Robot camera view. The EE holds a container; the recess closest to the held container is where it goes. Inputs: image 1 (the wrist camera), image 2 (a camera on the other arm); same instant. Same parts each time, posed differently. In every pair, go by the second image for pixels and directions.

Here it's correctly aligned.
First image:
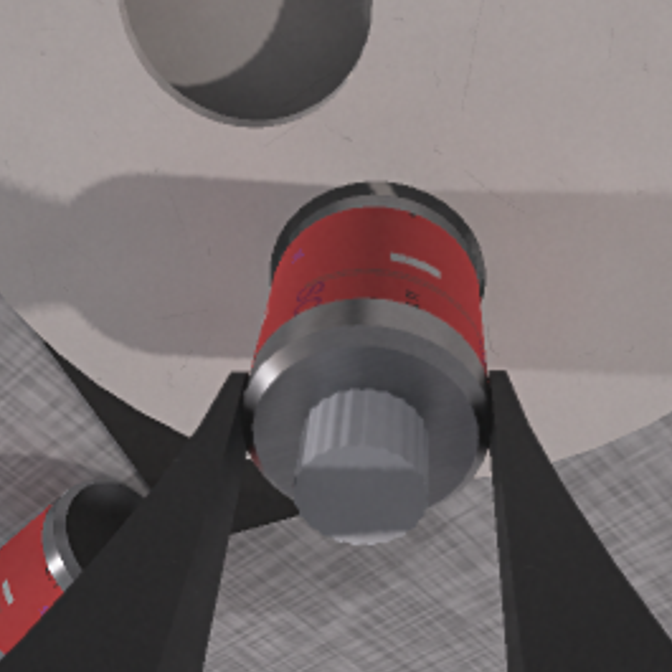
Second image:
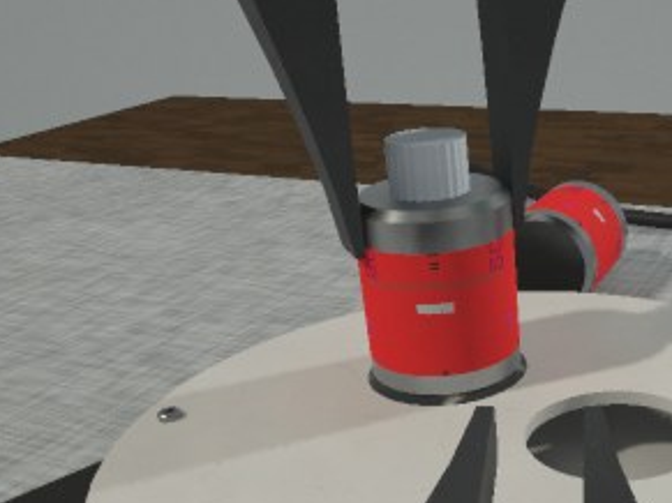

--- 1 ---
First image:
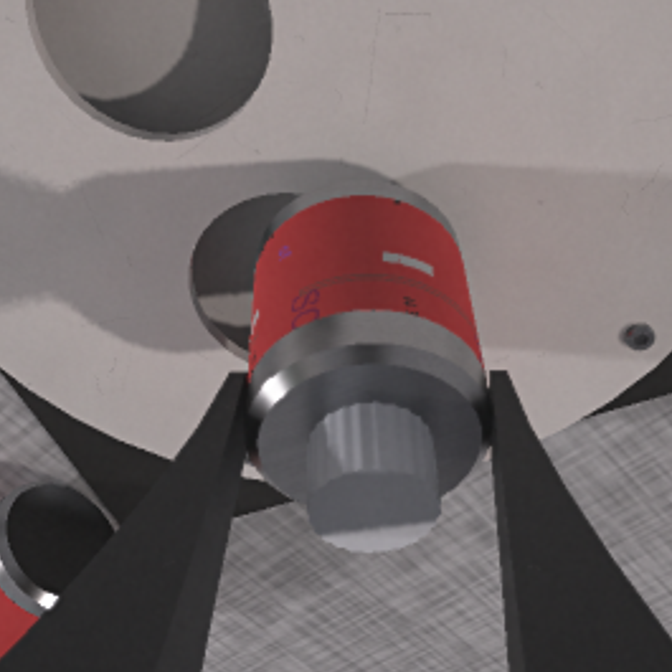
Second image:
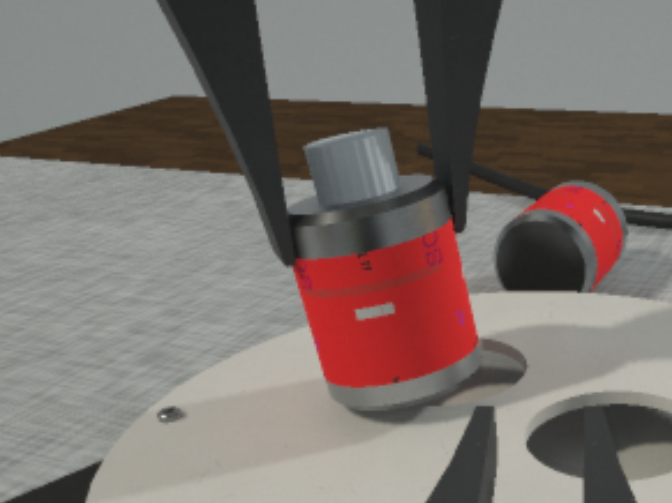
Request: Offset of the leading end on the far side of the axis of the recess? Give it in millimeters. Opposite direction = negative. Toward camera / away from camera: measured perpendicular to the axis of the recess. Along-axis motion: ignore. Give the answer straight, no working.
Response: -11.1

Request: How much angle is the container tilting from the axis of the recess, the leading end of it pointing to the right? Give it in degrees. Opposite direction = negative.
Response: 7
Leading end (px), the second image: (408, 381)
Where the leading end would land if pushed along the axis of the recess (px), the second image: (409, 393)

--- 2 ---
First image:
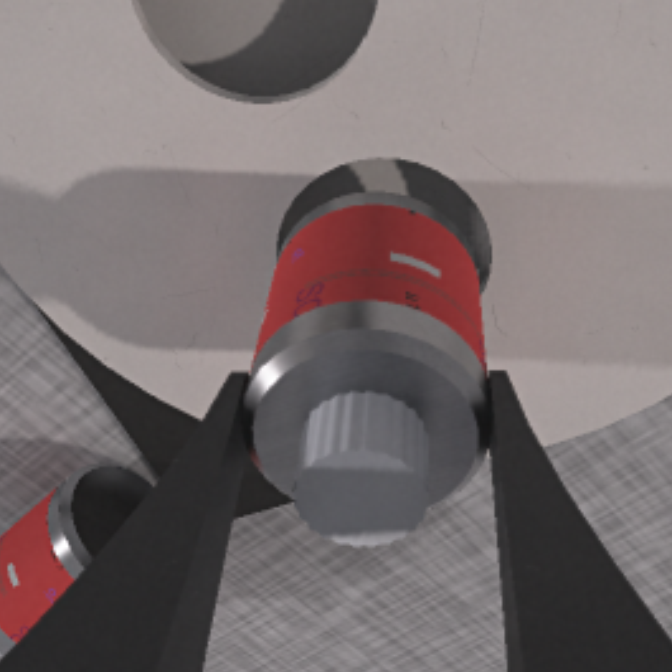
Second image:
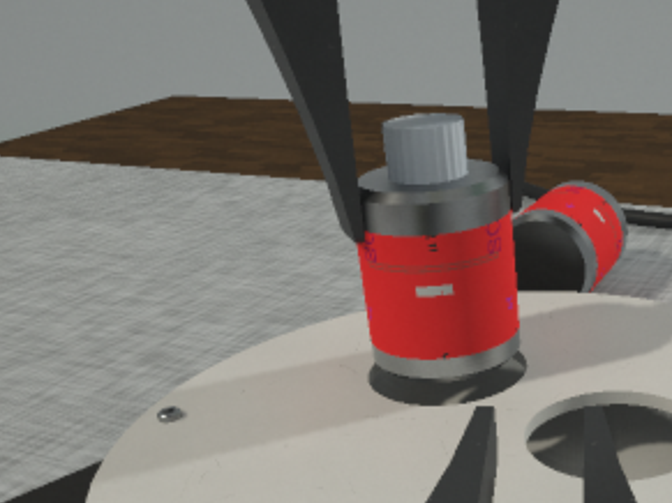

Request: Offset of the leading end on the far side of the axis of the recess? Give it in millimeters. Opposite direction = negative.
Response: 2.5

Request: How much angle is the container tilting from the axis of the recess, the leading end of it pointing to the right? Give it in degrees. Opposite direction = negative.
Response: 0
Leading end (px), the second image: (447, 354)
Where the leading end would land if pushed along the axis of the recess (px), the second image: (448, 364)

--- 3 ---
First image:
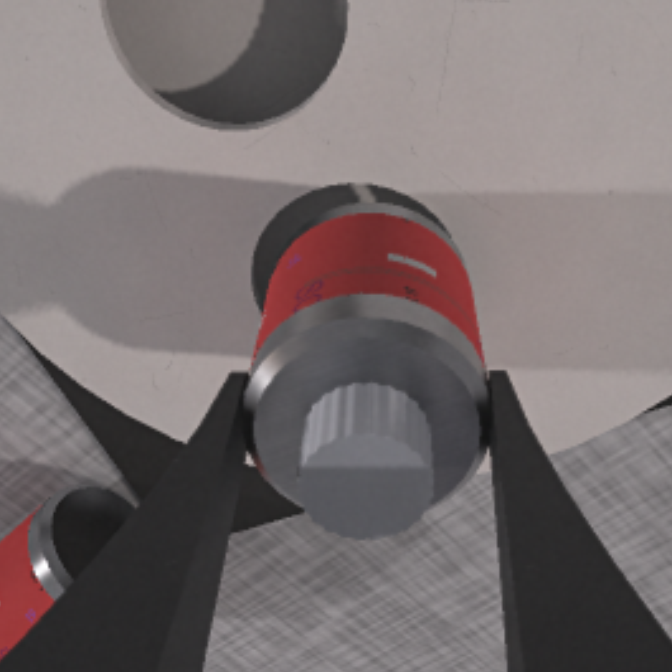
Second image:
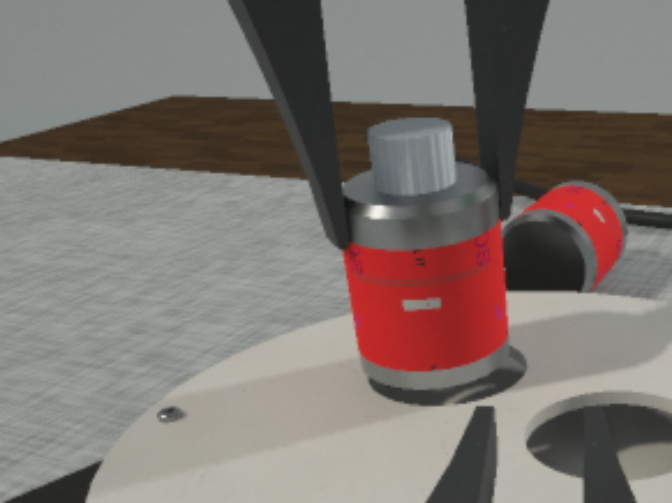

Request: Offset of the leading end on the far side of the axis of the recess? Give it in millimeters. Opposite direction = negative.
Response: -0.6

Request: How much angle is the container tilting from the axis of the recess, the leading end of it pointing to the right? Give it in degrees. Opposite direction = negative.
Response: 1
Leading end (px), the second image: (436, 360)
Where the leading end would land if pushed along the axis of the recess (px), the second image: (437, 371)

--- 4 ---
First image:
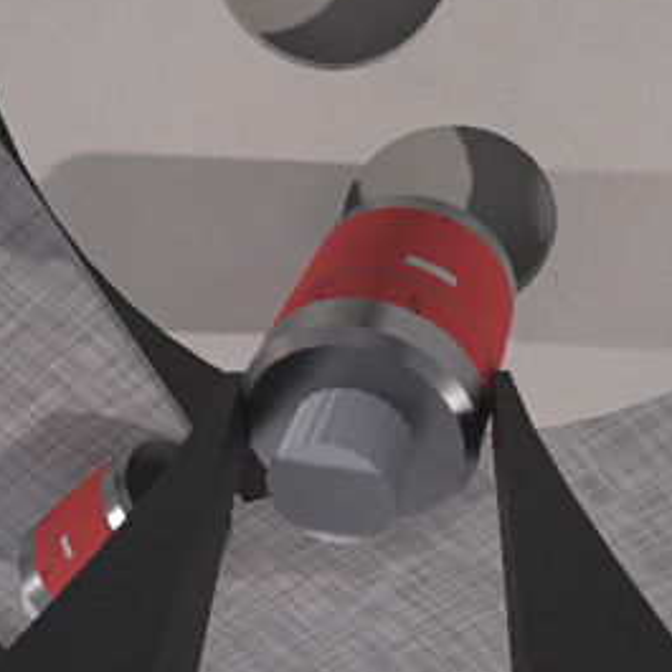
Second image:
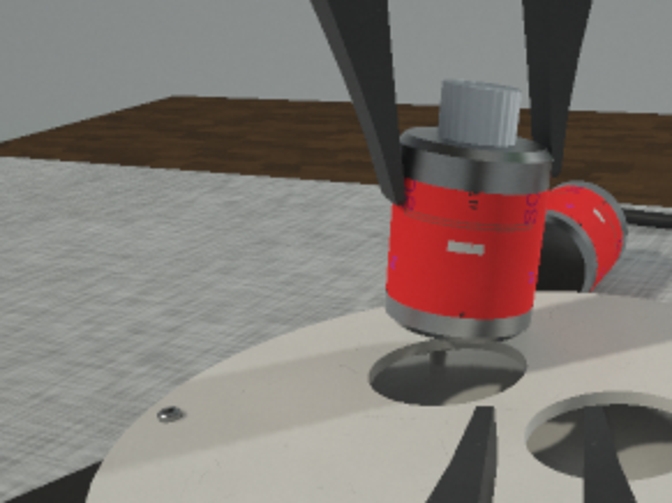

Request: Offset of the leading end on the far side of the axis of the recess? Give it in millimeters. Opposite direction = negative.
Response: 7.9

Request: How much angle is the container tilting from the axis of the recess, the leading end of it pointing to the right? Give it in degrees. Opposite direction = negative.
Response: -11
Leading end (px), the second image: (457, 321)
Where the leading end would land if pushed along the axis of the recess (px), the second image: (460, 354)
